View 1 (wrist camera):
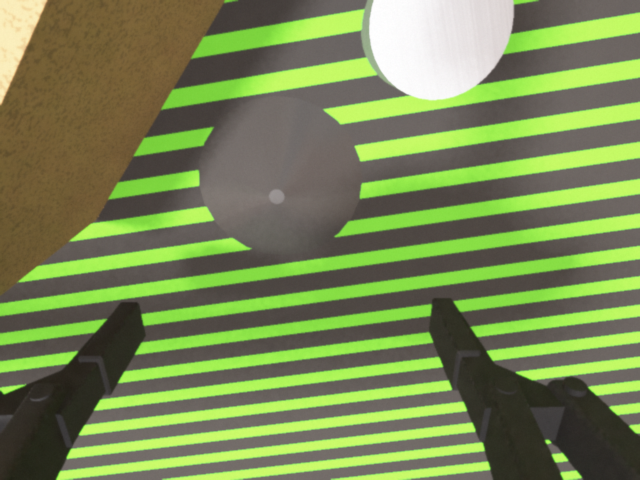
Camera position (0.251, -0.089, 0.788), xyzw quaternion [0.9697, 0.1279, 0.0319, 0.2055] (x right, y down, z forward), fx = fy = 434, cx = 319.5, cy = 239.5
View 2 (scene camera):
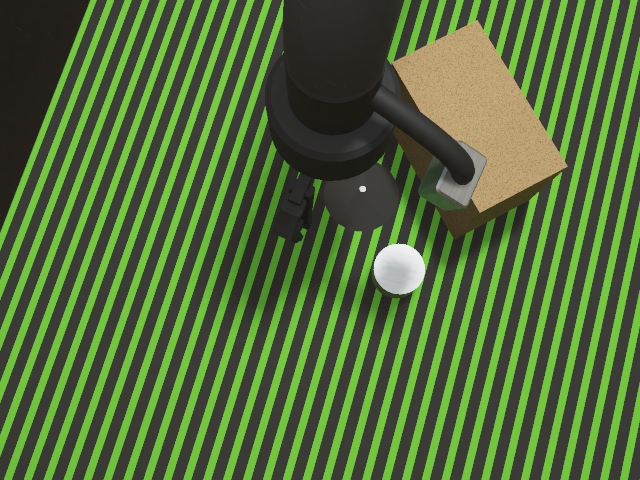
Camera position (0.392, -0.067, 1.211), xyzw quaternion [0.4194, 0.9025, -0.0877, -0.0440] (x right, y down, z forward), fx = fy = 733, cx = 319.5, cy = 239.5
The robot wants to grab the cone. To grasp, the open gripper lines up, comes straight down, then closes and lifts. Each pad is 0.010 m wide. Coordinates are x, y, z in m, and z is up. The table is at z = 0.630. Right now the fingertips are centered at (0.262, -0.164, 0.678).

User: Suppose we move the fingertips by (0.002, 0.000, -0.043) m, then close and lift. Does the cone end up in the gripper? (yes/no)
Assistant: no

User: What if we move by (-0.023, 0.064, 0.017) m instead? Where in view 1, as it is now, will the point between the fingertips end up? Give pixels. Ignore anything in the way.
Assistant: (243, 84)

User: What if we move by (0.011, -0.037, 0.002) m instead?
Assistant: (293, 416)

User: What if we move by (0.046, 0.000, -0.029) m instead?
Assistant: (410, 300)

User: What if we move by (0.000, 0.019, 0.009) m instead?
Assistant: (301, 279)

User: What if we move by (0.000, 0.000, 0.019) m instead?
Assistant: (282, 358)

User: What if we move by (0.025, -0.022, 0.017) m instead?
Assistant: (349, 426)
